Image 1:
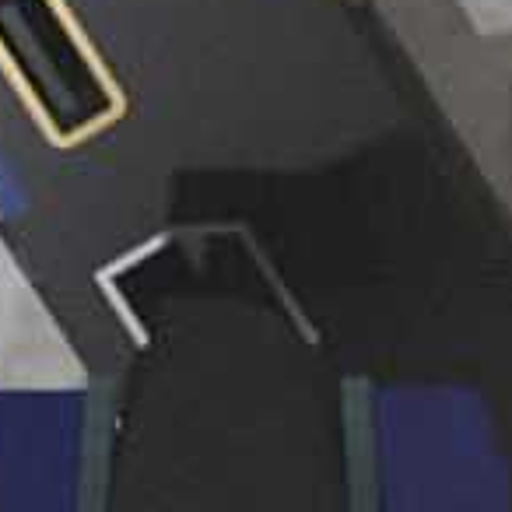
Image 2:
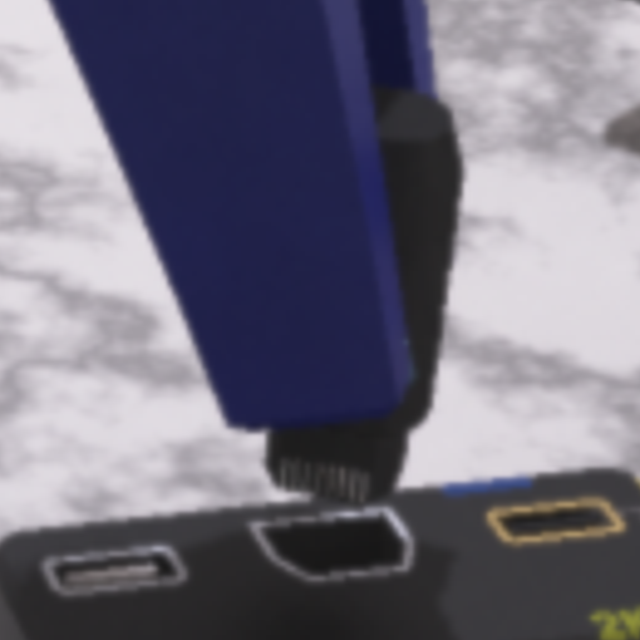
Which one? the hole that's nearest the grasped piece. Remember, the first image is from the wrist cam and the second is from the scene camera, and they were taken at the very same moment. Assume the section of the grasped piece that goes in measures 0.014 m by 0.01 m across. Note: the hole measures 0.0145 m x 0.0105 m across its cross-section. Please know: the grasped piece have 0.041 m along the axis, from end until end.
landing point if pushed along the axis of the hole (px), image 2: (322, 547)
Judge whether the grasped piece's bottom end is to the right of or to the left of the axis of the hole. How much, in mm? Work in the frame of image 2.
left, 1.7 mm
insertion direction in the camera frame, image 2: [-0.06, 0.80, 0.60]
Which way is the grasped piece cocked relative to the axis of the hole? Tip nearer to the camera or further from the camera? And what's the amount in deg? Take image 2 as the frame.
0 deg
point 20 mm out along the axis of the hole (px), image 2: (359, 377)
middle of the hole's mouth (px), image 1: (215, 319)
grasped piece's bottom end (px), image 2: (331, 475)
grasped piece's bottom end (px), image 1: (227, 387)
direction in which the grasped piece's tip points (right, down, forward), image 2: [-0.06, 0.80, 0.60]
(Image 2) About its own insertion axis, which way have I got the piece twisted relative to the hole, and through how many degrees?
Clockwise, through 32 degrees.
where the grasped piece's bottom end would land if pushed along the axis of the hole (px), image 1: (227, 339)
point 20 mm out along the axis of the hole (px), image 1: (213, 434)
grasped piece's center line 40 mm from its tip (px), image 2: (374, 118)
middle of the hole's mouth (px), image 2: (339, 545)
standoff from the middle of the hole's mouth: 8.7 mm
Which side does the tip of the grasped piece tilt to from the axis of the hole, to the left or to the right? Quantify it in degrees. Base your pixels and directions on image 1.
0 deg
